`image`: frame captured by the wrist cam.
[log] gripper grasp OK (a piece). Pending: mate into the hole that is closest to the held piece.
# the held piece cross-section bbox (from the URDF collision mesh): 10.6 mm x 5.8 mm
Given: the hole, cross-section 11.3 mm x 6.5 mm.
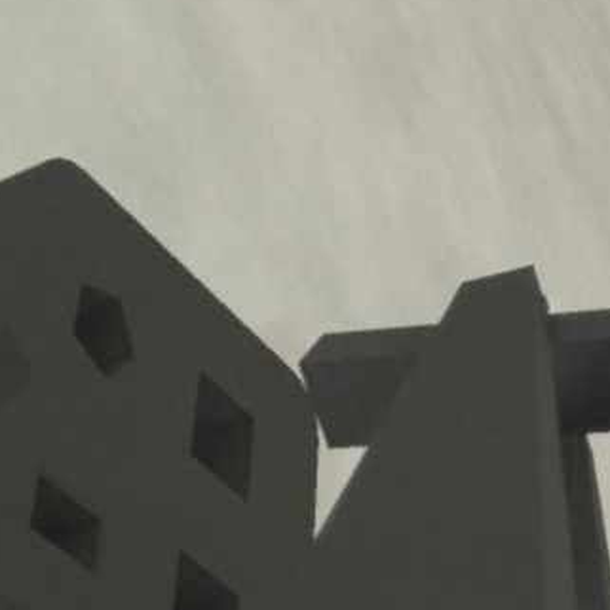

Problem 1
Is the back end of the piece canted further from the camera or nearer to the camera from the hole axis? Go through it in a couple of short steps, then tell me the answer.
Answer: If it were straight, the piece would be seen about 64° from end-on
It's seen about 57° from end-on
Its back end leans 64 - 57 = 7° nearer to the camera, so its tip points further from the camera
Answer: Nearer

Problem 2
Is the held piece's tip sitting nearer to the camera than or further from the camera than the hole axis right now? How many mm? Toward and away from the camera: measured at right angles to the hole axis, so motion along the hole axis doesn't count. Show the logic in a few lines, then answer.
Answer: Tip at x=325, y=390, hole at x=70, y=521
Gap along the axis ≈ 33.2 mm
Pushed straight in, it lands at x=69, y=489
Its miss has a component of 7.3 px further from the camera
Scale that way ≈ 5.51 px/mm
Offset = 7.3 / 5.51 = 1.3 mm
Answer: 1.3 mm further

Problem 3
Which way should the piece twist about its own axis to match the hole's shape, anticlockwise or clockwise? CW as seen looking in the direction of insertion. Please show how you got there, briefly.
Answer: Across its tip, its midline runs from x=310, y=348 to x=340, y=433
Matched to the hole, that would run from x=301, y=364 to x=348, y=416
So it's rolled about 26° clockwise
Answer: Anticlockwise

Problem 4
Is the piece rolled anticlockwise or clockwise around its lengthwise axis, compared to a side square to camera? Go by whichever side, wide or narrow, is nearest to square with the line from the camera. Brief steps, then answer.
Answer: Across its tip, its midline runs from x=310, y=348 to x=340, y=433
Square to the camera, that would run from x=324, y=340 to x=326, y=442
So it's rolled about 31° anticlockwise
Answer: Anticlockwise

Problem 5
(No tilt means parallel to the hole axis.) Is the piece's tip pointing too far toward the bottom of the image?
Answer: No

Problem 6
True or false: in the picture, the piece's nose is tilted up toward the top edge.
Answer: True
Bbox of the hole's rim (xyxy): [33, 471, 105, 571]
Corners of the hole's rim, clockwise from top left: x=43, y=471, x=105, y=519, x=97, y=571, x=33, y=524
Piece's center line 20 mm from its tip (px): x=489, y=378
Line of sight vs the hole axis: 55°
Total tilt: 16°
